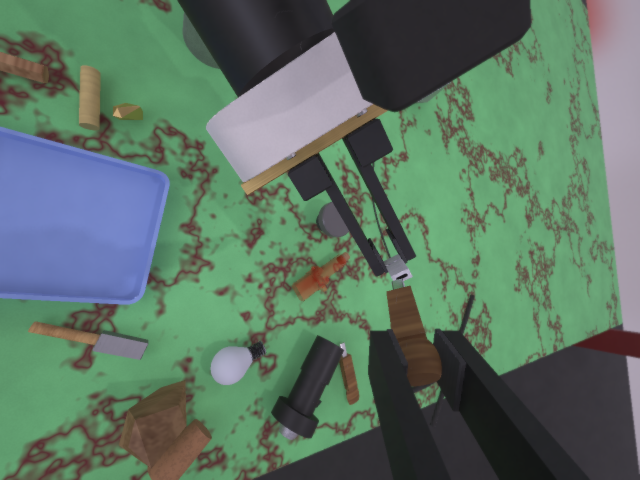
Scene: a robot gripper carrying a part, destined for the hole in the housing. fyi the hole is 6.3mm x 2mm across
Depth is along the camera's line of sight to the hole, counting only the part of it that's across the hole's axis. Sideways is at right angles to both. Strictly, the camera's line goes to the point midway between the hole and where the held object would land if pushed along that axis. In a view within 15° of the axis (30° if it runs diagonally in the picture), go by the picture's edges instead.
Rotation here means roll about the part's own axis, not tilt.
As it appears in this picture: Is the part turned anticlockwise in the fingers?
Yes
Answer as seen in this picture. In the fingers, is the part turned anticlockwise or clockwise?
Anticlockwise
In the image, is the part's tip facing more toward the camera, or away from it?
Away
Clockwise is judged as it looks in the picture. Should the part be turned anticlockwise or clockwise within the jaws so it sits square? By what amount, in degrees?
22° clockwise
